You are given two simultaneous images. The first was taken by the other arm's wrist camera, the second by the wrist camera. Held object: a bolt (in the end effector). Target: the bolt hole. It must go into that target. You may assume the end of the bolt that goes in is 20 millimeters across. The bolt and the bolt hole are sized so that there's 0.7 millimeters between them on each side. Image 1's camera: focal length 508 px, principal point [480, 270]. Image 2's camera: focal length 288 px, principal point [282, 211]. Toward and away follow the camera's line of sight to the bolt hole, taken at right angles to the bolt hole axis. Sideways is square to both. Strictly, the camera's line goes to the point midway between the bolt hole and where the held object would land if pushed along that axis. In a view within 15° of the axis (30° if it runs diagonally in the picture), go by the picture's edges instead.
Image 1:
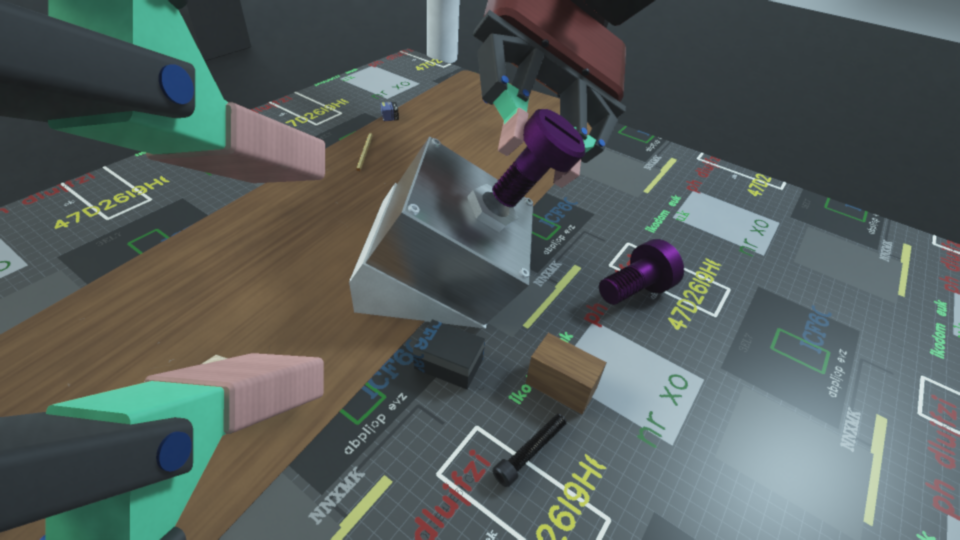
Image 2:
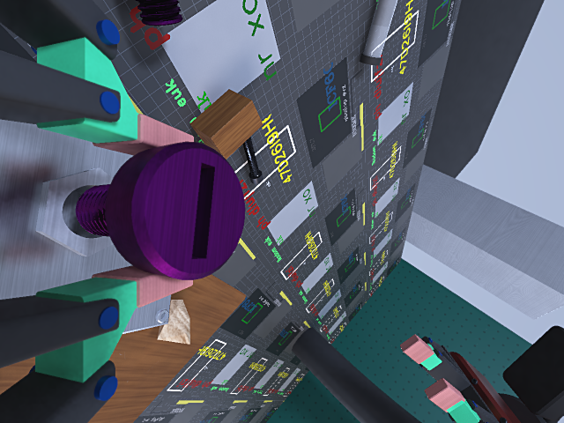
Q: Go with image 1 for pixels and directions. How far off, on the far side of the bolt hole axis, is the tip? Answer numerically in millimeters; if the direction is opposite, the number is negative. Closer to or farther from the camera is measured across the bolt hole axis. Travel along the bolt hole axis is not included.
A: +0.2
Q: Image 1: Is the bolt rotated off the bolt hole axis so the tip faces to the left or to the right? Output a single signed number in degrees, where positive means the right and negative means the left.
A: 0
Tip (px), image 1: [503, 196]
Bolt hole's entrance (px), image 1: [496, 204]
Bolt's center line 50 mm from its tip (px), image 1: [553, 140]
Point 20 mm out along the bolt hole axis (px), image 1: [514, 183]
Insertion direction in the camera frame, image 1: [-0.55, 0.57, 0.61]
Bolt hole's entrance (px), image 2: [93, 211]
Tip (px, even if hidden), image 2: [103, 210]
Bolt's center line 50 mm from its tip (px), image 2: [185, 210]
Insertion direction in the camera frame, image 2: [-0.83, -0.01, 0.56]
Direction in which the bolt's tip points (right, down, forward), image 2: [-0.83, 0.00, 0.56]
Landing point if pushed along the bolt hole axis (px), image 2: [93, 210]
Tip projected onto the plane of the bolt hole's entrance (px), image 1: [496, 204]
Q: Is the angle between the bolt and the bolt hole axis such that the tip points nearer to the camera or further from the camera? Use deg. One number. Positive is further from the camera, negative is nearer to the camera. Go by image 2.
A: 0
